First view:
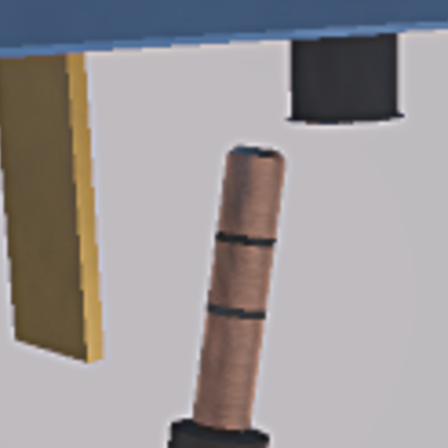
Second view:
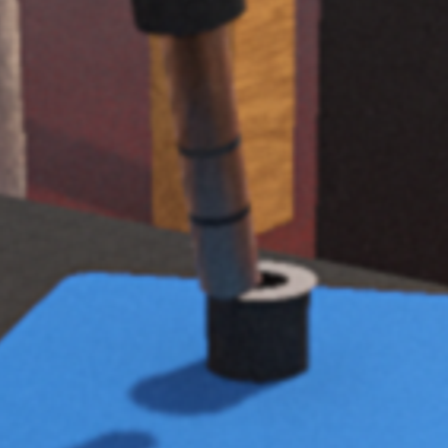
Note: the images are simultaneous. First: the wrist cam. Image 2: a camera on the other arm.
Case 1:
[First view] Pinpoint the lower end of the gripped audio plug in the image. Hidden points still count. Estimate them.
[257, 147]

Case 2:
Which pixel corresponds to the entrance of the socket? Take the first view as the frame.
[345, 116]

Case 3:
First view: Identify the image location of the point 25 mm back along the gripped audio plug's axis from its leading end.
[226, 384]

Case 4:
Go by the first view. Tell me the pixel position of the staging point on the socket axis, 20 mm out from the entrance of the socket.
[347, 299]

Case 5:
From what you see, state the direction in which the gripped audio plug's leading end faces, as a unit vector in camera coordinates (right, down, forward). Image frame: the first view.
[0.13, -0.99, -0.10]

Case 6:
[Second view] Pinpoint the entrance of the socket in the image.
[257, 280]

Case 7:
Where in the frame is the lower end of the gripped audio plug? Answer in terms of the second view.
[230, 289]

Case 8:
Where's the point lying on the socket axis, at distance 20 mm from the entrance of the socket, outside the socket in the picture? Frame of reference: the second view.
[258, 100]

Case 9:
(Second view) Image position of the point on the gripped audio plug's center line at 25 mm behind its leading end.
[197, 64]

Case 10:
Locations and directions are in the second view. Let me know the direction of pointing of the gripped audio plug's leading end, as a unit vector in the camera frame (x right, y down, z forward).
[0.19, 0.85, 0.50]

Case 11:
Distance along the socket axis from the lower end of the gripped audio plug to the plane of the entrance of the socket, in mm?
2 mm

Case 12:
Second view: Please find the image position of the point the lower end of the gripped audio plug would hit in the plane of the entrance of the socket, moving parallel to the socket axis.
[230, 310]

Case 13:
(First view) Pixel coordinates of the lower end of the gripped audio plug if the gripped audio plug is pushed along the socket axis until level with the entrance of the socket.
[257, 125]

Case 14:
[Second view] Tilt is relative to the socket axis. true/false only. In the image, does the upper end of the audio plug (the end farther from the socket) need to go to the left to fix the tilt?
false

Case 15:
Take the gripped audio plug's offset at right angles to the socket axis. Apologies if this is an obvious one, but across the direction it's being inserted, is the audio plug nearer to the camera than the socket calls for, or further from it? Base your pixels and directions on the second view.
nearer

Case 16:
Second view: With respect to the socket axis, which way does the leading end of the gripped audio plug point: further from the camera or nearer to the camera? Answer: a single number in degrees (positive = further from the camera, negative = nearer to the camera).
11

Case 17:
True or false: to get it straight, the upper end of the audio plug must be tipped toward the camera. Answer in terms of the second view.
False
